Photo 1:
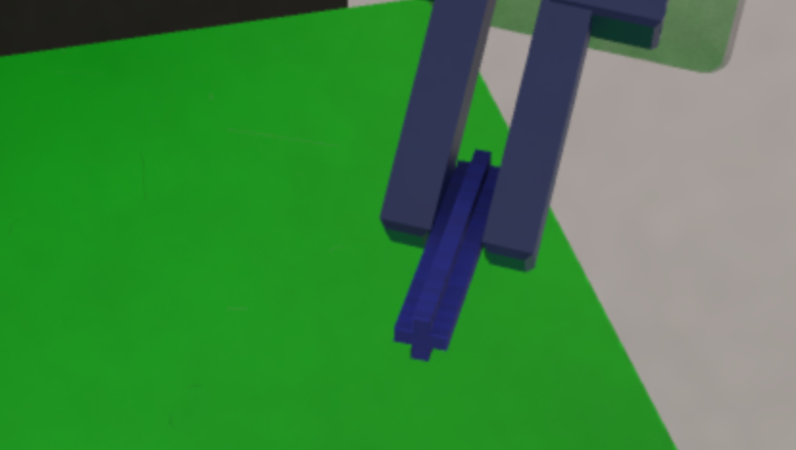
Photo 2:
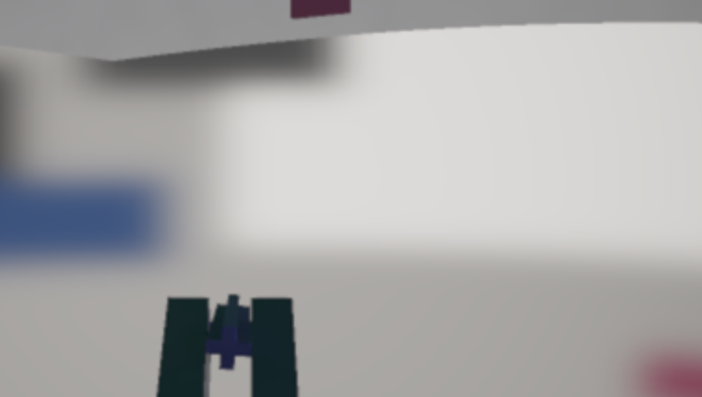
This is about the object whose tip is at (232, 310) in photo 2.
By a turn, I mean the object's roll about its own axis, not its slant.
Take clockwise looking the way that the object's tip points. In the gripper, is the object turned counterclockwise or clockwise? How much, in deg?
clockwise, 4.4°
